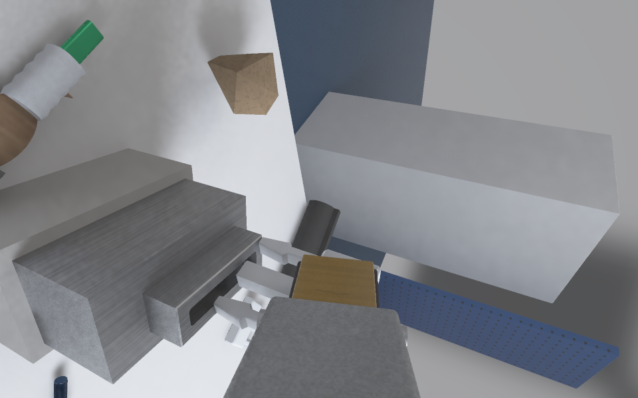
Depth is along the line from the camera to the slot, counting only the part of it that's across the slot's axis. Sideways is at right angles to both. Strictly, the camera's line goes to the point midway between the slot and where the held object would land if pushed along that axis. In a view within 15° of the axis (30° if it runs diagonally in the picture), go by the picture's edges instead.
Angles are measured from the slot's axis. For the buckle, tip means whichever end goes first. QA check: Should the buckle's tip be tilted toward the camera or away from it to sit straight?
The tip should be tilted 2° away from the camera.
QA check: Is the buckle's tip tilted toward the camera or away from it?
The tip is tilted 2° toward the camera.
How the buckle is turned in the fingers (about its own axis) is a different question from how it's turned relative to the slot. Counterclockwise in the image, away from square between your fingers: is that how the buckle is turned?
Yes
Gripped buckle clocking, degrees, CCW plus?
+16°
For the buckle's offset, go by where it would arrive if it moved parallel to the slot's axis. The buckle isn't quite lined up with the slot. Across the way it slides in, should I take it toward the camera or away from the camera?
toward
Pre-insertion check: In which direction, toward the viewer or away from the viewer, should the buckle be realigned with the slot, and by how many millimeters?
Toward the viewer, 5 mm
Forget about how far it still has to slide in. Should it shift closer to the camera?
Yes
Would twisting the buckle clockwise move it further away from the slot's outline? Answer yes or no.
No
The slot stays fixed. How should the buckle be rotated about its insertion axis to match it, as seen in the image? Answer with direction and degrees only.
clockwise 16 degrees
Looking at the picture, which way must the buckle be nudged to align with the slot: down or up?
Down
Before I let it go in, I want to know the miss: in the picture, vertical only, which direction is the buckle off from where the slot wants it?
Up
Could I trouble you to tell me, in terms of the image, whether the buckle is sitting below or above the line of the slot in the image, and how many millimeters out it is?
Above, 5 mm
